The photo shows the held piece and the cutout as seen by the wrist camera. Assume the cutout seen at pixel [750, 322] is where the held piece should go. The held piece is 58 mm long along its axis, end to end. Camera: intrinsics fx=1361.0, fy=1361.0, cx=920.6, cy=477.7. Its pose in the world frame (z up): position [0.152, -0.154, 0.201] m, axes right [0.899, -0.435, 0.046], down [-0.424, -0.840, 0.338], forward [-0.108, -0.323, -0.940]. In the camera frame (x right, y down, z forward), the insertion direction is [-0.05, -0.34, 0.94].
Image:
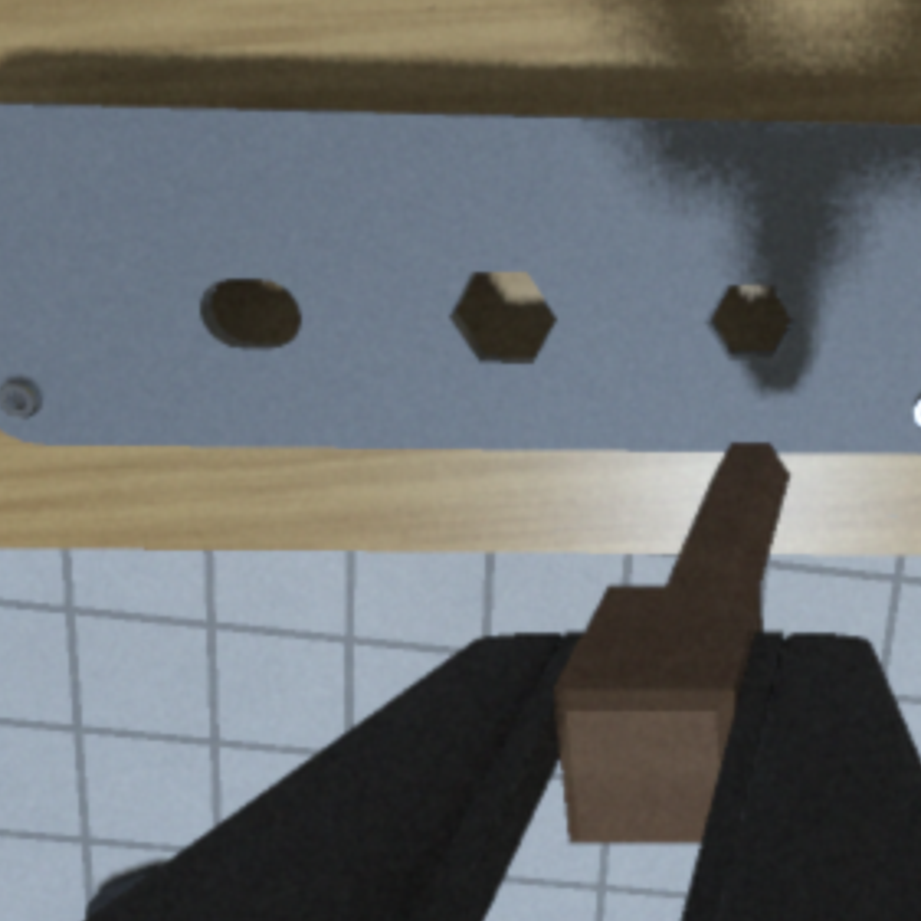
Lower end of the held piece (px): (752, 473)
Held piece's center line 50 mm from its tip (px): (667, 716)
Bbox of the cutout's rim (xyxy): [711, 286, 790, 357]
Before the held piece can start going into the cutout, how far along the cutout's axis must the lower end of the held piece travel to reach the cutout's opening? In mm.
Unclear when looking along the axis: probably 12 to 28 mm. A look from the side would help.
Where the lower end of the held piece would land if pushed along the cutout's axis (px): (763, 422)
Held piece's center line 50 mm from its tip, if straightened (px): (700, 716)
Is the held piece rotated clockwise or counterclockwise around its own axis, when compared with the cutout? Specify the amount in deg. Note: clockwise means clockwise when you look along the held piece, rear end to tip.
Counterclockwise, 2 deg
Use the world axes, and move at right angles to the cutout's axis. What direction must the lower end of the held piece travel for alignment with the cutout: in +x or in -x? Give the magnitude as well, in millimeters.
+x, 4.3 mm
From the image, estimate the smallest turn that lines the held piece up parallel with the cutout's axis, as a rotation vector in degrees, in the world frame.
[1, 2, 0]
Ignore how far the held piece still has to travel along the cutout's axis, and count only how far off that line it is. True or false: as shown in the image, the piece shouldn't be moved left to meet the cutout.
False
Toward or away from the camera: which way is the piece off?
Away from the camera
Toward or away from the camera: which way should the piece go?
Toward the camera
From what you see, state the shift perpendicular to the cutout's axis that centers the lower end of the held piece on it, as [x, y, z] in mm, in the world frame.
[4.3, 11.0, 0.0]
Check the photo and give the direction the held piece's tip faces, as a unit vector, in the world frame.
[0.04, -0.02, -1.00]
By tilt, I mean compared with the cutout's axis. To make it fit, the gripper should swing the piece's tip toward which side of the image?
Left
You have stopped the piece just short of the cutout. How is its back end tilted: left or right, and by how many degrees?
Left, 3°
